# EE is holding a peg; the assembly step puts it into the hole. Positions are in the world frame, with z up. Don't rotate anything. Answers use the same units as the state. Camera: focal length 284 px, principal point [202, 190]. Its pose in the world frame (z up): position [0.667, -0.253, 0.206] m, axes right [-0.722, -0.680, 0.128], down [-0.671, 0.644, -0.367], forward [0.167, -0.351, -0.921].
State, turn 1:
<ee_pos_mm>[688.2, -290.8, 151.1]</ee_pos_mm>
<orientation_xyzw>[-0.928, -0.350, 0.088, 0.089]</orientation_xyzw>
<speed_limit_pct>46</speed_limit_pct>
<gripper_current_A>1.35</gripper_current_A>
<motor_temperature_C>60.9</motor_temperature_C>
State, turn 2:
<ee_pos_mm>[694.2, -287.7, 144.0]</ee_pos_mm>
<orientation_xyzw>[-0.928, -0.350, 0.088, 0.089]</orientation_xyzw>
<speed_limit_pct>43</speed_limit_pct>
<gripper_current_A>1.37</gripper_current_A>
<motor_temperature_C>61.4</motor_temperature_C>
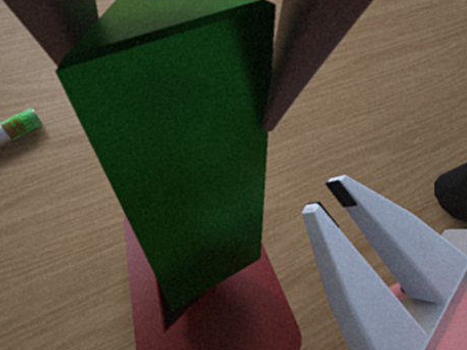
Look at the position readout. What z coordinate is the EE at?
144.0
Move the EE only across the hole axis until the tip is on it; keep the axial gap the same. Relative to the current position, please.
[5.5, 7.1, -0.2]
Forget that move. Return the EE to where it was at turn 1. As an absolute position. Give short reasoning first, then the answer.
Now at [694.2, -287.7, 144.0]
Move by [-6.0, -3.1, 7.1]
x: 694.2 - 6.0 = 688.2
y: -287.7 - 3.1 = -290.8
z: 144.0 + 7.1 = 151.1
Final answer: [688.2, -290.8, 151.1]
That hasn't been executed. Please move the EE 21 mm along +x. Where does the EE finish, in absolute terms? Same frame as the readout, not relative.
[715.2, -287.7, 144.0]
